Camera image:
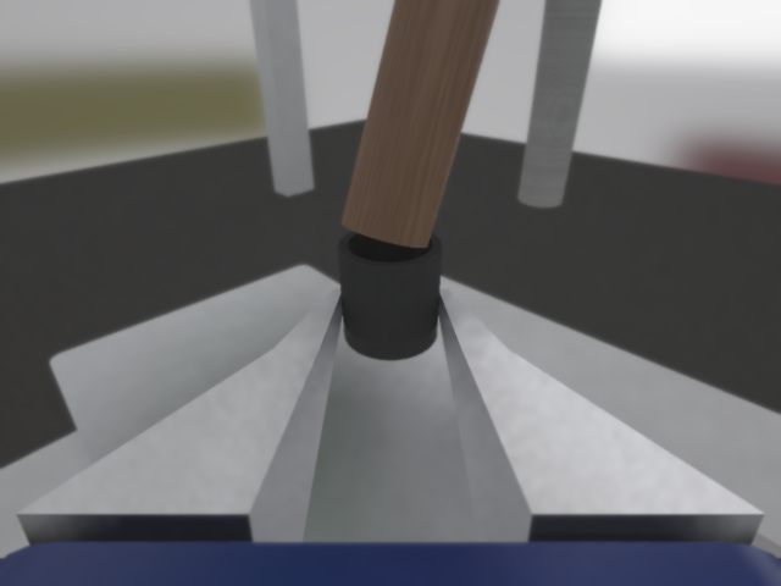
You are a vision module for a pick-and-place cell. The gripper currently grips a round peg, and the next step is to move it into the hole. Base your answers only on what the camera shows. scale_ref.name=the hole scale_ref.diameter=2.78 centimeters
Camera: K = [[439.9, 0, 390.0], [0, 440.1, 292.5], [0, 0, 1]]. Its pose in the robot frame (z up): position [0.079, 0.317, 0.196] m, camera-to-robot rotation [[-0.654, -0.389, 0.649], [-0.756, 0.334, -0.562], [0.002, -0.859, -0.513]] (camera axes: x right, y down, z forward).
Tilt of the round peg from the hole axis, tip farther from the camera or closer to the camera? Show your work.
If it were straight, the round peg would be seen about 67° from end-on
It's seen about 81° from end-on
Its back end leans 81 - 67 = 14° farther from the camera, so its tip points closer to the camera
=> Closer
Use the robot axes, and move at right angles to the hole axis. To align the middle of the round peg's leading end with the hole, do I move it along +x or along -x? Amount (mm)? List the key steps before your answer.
Move right ≈ 1.6 mm, along [-0.65, -0.76, 0.01]
Move farther from the camera ≈ 4.4 mm, along [0.76, -0.65, 0.00]
x: 1.6 × -0.65 + 4.4 × 0.76 = 2.3 mm
=> +x, 2.3 mm
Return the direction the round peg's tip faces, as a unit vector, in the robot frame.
[-0.01, 0.35, -0.94]
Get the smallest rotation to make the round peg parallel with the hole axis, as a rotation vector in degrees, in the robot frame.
[-21, 0, 0]
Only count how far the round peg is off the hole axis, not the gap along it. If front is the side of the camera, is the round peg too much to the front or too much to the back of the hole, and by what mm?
Too much to the front, 4.4 mm.
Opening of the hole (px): (390, 243)
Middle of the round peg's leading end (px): (384, 233)
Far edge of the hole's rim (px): (389, 226)
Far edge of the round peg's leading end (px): (382, 227)
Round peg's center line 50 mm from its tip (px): (430, 62)
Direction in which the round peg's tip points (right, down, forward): [-0.26, 0.93, 0.27]
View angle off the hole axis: 66°
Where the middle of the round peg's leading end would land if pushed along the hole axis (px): (385, 248)
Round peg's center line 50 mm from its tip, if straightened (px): (382, 50)
